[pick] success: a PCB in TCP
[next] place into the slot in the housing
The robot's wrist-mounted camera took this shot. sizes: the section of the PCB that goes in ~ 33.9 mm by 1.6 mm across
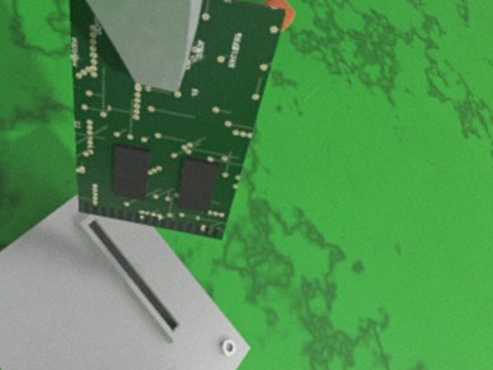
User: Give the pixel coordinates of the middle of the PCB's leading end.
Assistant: (150, 223)
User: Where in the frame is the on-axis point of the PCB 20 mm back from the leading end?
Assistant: (157, 165)
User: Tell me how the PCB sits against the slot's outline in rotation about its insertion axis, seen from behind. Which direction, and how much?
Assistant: Counterclockwise, 29 degrees
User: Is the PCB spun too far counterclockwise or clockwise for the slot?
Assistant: Counterclockwise
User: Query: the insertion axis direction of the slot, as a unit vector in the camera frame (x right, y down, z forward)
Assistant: [-0.50, 0.42, 0.76]
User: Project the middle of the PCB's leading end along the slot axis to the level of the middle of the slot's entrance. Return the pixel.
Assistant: (122, 240)
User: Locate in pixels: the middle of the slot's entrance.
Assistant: (133, 274)
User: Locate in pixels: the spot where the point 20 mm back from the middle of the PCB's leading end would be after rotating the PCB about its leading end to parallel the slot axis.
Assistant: (192, 198)
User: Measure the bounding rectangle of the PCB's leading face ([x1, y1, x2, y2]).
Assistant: [78, 207, 222, 240]
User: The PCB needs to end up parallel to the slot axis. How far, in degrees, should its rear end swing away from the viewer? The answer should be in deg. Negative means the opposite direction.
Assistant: +8
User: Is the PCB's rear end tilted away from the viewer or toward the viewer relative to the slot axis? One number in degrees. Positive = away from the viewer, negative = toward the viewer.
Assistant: -8
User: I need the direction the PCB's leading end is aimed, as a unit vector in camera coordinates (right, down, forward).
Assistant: [-0.13, 0.75, 0.65]
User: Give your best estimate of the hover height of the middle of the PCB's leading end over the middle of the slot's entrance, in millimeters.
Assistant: 17.1
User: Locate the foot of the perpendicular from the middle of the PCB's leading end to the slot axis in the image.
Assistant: (163, 261)
